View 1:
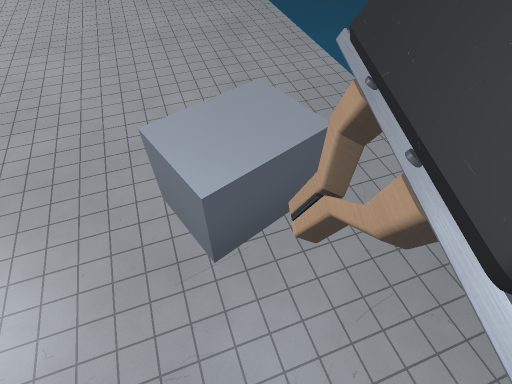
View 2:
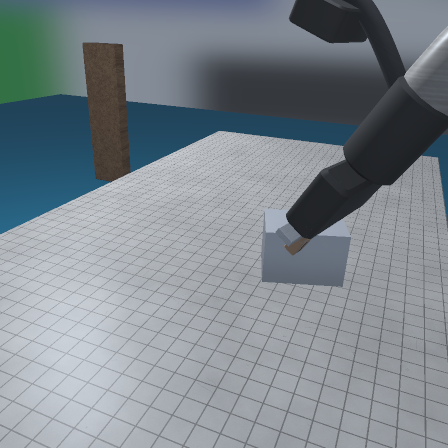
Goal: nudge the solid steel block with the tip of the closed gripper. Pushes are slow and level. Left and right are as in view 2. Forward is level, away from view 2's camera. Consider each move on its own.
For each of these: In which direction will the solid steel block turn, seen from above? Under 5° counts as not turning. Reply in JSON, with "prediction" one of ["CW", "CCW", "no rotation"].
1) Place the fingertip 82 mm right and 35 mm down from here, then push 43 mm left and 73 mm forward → {"prediction": "CCW"}
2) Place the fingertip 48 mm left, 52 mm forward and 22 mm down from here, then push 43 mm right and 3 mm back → {"prediction": "CCW"}
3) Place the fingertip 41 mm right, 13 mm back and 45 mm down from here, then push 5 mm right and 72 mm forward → {"prediction": "CCW"}
